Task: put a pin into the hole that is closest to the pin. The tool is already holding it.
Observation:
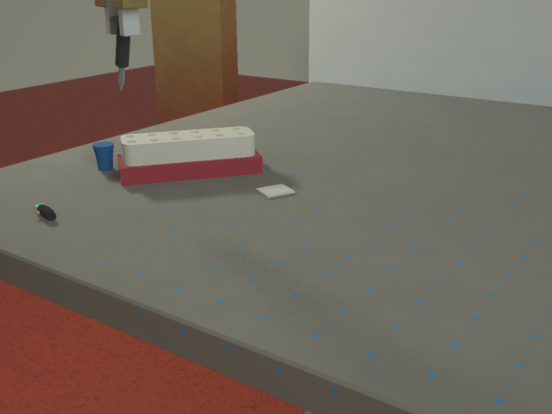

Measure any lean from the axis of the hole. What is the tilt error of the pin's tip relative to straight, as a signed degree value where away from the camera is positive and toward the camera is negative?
+18°

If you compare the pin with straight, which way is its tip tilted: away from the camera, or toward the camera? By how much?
Away from the camera, 18 degrees

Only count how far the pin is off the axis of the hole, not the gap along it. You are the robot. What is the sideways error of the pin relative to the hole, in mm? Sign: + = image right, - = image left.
-7 mm

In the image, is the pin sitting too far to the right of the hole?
No

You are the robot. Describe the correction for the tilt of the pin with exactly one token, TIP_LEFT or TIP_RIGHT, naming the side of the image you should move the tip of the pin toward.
TIP_RIGHT

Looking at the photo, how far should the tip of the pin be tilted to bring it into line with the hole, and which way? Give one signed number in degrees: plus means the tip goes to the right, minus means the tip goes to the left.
7°

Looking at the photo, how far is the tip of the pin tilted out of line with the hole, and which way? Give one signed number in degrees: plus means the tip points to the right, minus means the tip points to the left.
-7°
